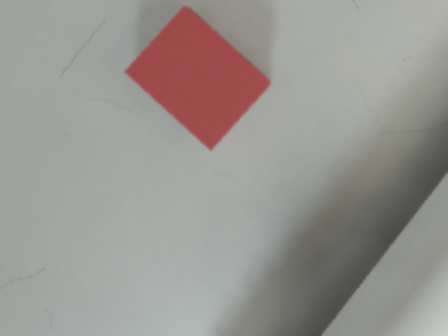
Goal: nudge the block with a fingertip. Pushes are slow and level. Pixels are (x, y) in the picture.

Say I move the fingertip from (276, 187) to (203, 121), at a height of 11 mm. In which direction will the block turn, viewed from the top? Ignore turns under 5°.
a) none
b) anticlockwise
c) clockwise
c
